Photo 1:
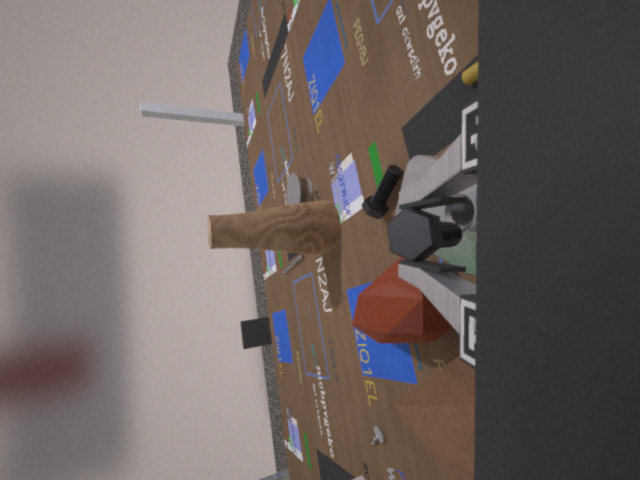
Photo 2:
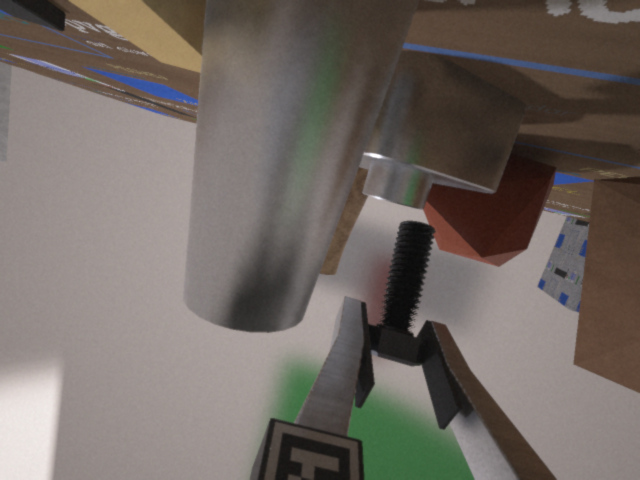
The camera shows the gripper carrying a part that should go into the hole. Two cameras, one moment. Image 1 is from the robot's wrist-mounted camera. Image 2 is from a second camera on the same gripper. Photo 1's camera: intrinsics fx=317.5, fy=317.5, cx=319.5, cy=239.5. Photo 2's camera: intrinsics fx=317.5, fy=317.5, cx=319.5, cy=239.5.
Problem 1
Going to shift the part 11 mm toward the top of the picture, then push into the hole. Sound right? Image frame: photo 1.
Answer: No. Tilt the part's tail end 2.4° toward the bottom of the picture and 22.8° to the far side, pivoting on its tip. Then make that move, and guide it straight in.
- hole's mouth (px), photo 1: [458, 211]
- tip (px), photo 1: [450, 234]
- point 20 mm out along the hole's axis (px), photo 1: [427, 212]
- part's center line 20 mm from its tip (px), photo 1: [432, 234]
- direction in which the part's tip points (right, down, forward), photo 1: [0.67, -0.01, 0.74]
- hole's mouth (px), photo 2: [392, 201]
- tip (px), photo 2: [417, 226]
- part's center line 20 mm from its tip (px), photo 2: [404, 285]
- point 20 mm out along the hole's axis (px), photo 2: [374, 259]
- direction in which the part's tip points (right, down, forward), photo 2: [0.26, -0.94, 0.20]
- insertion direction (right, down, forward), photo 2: [0.25, -0.95, -0.20]
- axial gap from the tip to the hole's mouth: 6 mm
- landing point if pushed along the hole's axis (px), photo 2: [422, 209]
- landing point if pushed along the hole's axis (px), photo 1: [458, 234]

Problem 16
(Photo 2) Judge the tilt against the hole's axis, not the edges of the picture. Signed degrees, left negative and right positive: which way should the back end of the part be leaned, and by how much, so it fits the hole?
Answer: -4.3°

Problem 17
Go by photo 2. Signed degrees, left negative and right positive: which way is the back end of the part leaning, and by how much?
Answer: +4.3°
